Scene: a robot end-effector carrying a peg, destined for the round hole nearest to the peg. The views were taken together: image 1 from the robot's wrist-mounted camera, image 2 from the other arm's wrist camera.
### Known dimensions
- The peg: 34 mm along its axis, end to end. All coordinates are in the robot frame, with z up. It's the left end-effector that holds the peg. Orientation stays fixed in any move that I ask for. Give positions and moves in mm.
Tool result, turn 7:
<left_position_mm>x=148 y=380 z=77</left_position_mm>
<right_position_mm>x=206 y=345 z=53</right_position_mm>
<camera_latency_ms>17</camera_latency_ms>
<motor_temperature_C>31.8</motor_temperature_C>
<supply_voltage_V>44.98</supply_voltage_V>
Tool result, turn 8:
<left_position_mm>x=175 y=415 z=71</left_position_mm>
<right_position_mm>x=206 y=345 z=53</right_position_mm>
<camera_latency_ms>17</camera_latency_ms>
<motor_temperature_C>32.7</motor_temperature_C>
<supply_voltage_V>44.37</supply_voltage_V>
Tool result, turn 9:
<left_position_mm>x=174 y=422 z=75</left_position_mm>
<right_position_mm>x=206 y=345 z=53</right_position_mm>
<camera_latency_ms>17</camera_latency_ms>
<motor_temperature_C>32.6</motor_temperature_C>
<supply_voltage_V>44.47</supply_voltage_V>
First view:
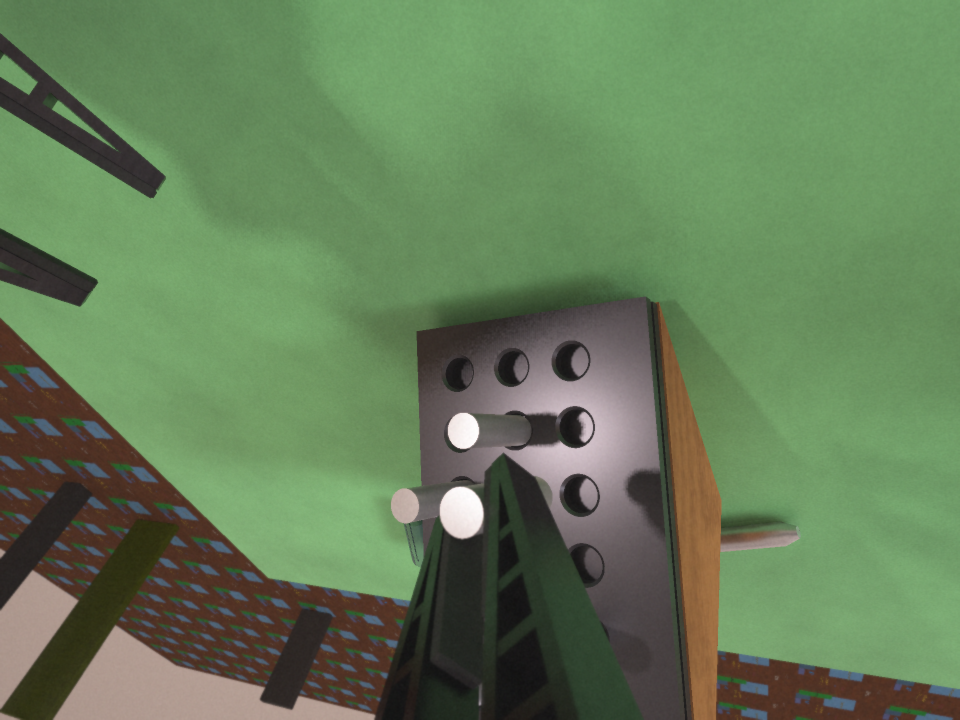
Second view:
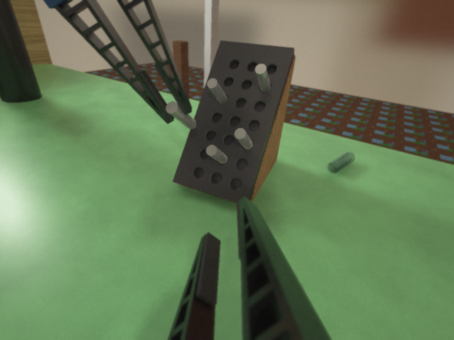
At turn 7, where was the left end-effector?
x=148 y=380 z=77

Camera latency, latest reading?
17 ms

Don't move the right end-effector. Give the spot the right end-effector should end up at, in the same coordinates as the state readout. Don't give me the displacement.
x=206 y=345 z=53
